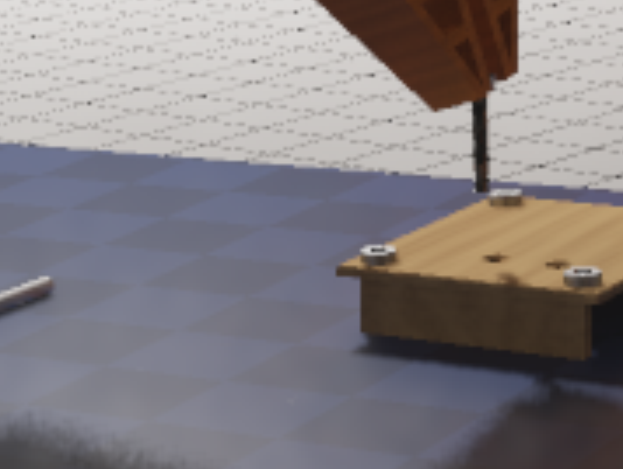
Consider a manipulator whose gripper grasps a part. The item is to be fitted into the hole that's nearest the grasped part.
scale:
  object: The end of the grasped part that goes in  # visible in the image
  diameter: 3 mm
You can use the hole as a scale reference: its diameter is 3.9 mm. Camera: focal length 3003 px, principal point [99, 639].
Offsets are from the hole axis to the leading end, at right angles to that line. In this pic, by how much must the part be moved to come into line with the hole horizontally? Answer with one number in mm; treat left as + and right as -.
-2.4 mm
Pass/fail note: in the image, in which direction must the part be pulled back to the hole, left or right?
Right
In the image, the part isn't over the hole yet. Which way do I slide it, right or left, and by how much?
Right, 2.4 mm
